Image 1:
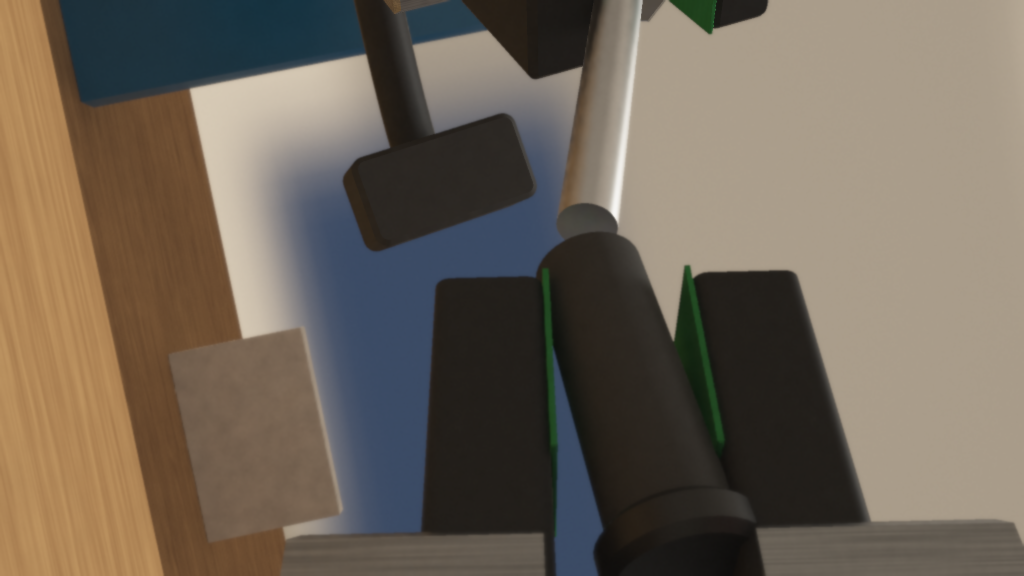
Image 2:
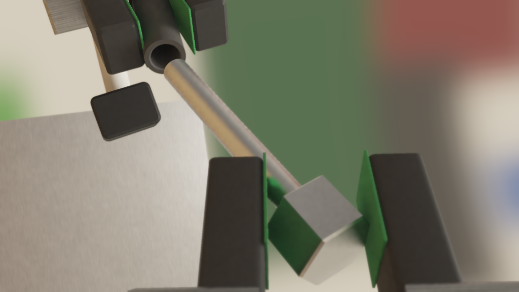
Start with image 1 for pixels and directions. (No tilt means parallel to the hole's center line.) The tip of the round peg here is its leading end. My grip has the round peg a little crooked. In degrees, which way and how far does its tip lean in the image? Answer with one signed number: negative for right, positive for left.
18.2°
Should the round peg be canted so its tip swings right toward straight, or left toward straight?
Right
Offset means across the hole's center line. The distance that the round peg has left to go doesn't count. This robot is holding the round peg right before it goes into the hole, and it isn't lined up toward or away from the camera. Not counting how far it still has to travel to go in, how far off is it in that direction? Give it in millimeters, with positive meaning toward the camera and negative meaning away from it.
-1.4 mm
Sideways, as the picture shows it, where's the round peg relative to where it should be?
Too far right
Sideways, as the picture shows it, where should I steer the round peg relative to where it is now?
Further left
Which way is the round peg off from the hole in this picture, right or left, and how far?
Right, 1.6 mm
